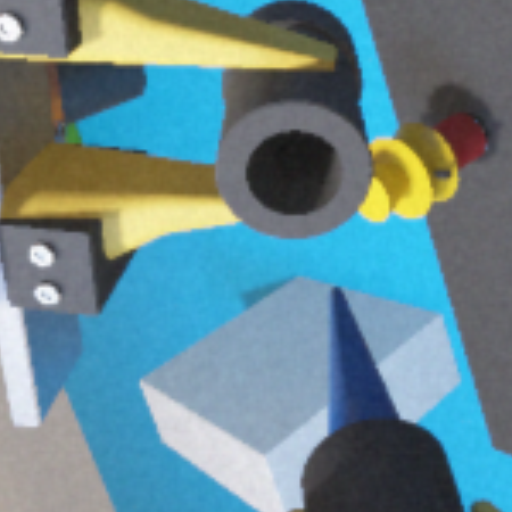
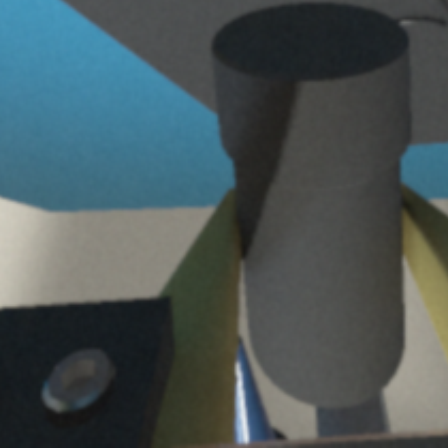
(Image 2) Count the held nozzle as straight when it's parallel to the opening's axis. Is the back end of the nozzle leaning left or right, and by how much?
Right, 2°
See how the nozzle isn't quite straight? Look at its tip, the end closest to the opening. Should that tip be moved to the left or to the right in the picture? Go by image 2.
Right
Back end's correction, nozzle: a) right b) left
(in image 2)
b
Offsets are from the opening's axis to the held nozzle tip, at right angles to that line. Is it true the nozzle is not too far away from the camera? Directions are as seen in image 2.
No
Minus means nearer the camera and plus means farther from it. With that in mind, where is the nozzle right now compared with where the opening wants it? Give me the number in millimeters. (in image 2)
+6 mm
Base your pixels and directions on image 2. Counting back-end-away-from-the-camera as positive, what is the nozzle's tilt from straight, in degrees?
4 degrees
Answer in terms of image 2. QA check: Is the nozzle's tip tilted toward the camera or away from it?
The tip is tilted 4° toward the camera.
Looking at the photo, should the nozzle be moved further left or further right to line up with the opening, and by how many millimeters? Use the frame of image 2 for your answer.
Further right, 14 mm
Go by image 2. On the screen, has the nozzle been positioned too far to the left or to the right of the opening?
It has been positioned too far to the left.
